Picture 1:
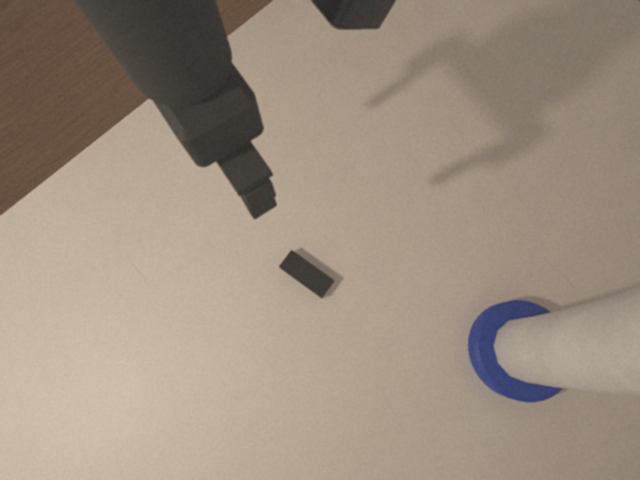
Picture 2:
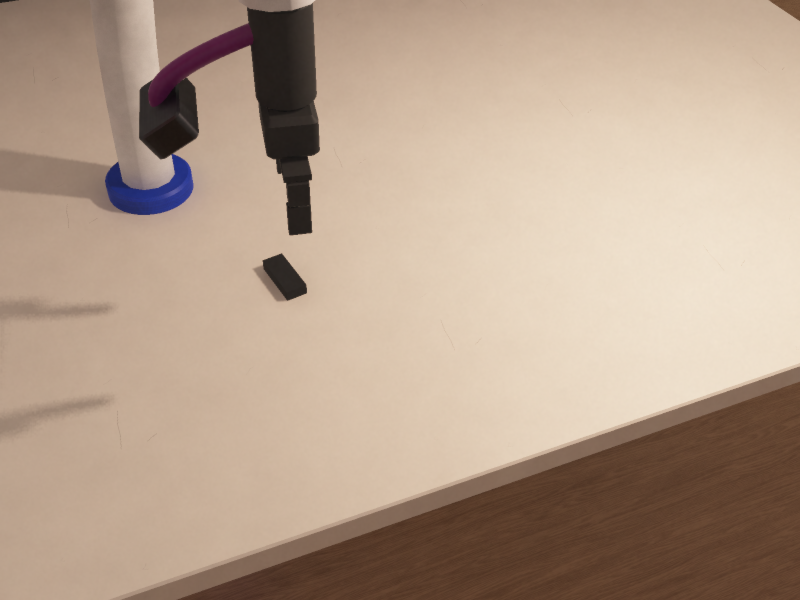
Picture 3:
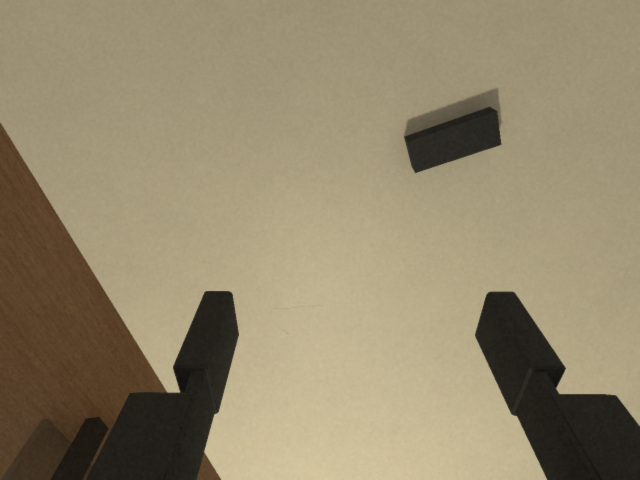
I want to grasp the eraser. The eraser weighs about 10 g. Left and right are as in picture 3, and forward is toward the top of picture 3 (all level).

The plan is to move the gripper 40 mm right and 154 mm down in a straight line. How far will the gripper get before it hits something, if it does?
About 145 mm
